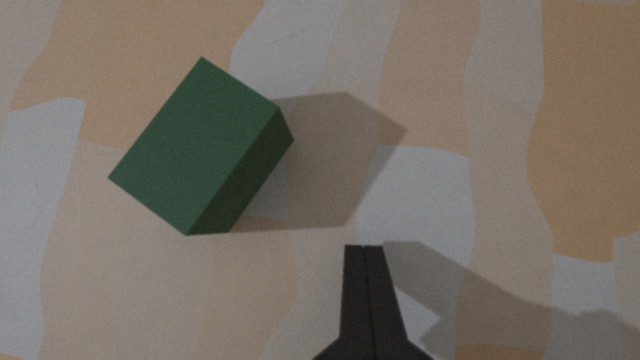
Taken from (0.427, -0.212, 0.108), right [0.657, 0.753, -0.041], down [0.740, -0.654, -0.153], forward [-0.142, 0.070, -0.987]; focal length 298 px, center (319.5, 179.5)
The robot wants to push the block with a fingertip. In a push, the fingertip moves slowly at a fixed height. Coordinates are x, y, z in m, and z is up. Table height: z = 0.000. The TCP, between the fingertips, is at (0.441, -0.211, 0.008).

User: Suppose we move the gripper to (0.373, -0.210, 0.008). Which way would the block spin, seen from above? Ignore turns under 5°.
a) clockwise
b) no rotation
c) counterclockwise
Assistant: c

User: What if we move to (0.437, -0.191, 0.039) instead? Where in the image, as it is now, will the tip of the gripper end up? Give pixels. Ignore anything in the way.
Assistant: (428, 199)

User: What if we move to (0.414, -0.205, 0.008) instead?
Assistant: (323, 184)

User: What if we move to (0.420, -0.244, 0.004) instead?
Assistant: (248, 273)
